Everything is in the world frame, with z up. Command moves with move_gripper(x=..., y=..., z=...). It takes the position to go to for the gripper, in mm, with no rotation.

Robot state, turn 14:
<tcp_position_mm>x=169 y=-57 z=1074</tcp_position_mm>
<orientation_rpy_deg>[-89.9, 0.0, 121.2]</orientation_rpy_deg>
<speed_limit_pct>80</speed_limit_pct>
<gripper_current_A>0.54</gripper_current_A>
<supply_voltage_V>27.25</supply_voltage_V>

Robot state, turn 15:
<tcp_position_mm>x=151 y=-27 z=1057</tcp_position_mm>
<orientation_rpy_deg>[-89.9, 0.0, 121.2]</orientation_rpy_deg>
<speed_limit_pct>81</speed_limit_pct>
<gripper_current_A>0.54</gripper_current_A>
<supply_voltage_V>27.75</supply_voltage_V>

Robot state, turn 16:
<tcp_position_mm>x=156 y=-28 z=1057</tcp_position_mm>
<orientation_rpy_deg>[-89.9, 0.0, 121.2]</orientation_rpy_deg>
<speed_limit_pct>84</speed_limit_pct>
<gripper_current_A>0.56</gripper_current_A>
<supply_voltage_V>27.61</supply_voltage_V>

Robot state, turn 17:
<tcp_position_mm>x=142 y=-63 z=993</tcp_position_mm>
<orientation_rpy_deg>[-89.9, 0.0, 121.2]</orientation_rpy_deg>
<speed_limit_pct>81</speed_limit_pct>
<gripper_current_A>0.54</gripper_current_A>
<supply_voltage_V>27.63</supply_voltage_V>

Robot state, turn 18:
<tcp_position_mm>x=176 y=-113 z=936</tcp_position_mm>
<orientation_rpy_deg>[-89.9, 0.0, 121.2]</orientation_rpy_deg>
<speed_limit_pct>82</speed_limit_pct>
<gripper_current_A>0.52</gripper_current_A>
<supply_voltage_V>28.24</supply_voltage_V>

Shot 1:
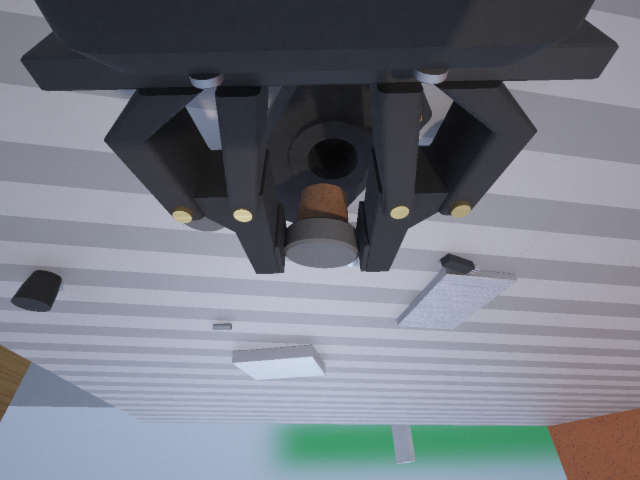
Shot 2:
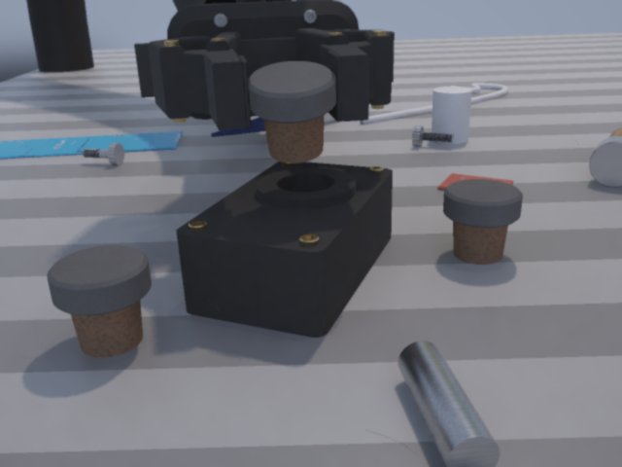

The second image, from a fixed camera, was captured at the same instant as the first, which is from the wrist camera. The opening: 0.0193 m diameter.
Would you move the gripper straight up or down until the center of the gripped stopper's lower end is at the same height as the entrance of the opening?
move_gripper(x=176, y=-113, z=923)
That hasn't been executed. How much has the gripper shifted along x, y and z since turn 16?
x=20 y=-85 z=-121
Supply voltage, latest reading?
28.24 V
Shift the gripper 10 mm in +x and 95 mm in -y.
move_gripper(x=186, y=-208, z=936)
